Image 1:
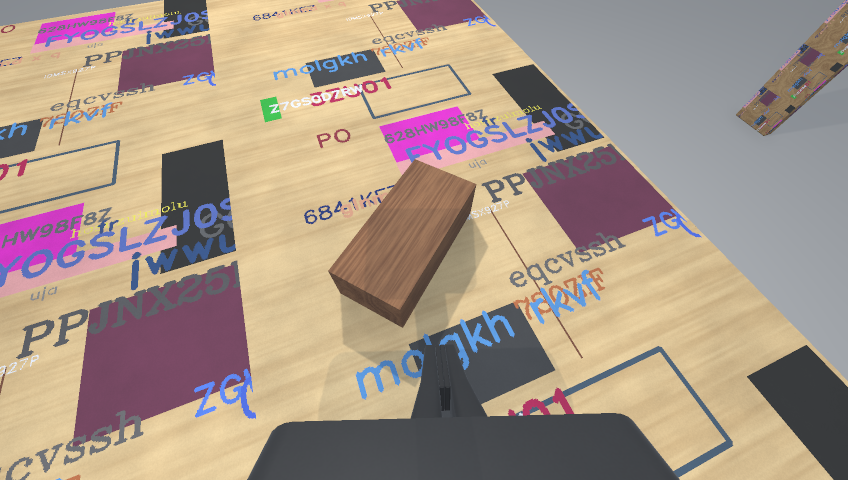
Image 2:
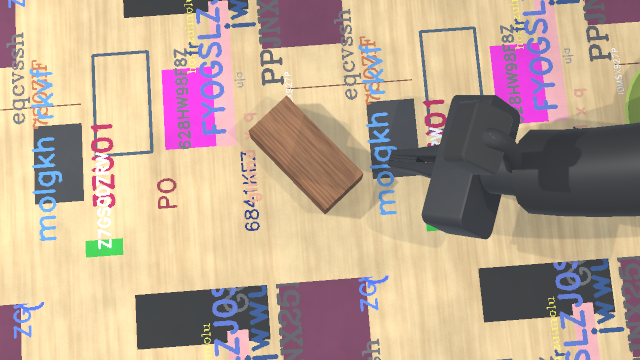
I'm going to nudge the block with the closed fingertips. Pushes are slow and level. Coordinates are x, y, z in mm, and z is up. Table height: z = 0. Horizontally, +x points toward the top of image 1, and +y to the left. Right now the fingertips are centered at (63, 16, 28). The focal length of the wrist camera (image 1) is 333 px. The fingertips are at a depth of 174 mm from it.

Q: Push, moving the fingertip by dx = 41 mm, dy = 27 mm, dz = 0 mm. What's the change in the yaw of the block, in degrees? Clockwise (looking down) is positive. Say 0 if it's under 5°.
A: 17

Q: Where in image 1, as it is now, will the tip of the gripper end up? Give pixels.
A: (392, 282)

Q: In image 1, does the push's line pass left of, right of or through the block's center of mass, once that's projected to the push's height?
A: Left of it

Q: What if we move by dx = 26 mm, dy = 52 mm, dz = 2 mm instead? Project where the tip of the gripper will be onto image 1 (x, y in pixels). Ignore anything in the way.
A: (344, 305)

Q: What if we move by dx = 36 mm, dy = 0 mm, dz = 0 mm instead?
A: (438, 290)
